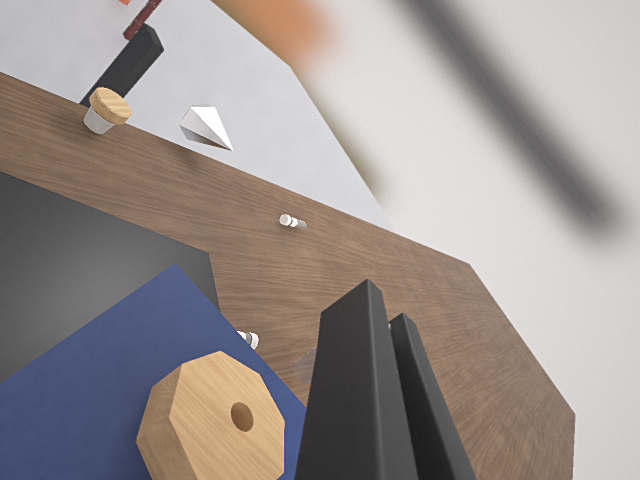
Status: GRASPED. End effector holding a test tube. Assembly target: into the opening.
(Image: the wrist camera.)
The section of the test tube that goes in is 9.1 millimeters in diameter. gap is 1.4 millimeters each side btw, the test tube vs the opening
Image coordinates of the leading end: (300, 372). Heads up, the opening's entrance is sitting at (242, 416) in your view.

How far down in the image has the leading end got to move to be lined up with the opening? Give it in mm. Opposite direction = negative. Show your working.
Leading end at (300, 372), opening at (242, 416)
Gap along the axis ≈ 33.2 mm
Pushed straight in, it lands at (240, 412)
Its miss has a component of 4.4 px up in the image
Scale that way ≈ 2.61 px/mm
Offset = 4.4 / 2.61 = 1.7 mm
Answer: 1.7
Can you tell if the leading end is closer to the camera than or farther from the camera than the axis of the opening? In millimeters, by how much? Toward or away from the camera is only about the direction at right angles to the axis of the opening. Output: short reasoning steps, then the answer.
Leading end at (300, 372), opening at (242, 416)
Gap along the axis ≈ 33.2 mm
Pushed straight in, it lands at (240, 412)
Its miss has a component of 0.1 px farther from the camera
Scale that way ≈ 1.75 px/mm
Offset = 0.1 / 1.75 = 0.1 mm
Answer: 0.1 mm farther
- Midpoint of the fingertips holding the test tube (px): (368, 319)
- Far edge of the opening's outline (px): (250, 411)
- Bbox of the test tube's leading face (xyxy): [293, 362, 308, 382]
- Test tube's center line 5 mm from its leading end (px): (310, 365)
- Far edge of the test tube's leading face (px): (305, 369)
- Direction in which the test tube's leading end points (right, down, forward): [-0.74, 0.60, 0.31]
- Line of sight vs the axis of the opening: 49°
